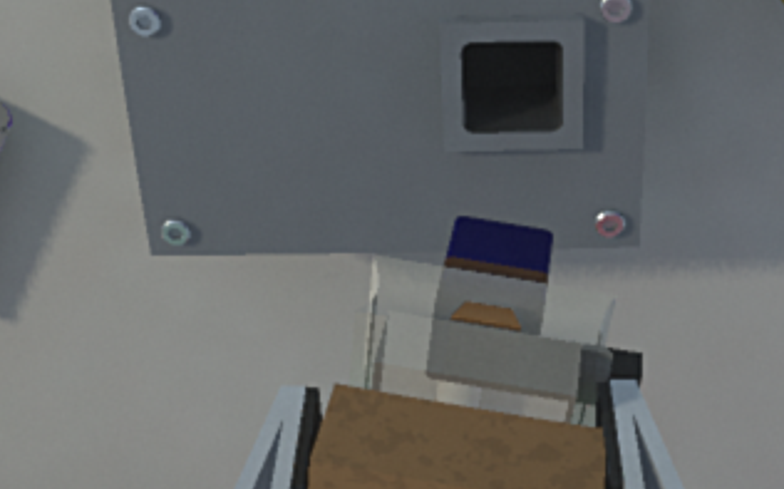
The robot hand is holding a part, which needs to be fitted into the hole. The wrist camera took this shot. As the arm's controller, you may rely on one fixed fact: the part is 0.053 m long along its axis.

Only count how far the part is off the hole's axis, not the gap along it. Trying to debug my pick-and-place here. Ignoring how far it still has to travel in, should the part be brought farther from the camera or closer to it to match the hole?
Closer
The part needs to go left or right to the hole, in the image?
Right
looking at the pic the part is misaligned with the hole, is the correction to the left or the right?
to the right
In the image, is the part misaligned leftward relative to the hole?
Yes
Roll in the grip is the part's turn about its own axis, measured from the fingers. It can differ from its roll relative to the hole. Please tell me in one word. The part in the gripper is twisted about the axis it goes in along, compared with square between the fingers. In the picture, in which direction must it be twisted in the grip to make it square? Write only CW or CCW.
CCW
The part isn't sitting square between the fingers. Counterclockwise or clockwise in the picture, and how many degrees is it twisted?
Clockwise, 8°
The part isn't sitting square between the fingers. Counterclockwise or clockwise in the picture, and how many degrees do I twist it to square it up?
Counterclockwise, 8°
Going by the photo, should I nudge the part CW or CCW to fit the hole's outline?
Nudge it 8° CCW.
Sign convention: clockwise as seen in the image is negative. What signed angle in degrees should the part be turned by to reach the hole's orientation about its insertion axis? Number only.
8
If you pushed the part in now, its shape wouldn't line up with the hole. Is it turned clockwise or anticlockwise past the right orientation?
It's turned clockwise past it.
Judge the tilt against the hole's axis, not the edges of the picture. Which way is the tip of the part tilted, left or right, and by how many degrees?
Right, 7 degrees
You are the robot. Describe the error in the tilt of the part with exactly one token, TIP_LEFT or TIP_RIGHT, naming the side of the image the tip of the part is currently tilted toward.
TIP_RIGHT
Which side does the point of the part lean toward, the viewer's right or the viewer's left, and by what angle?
The viewer's right, 7°
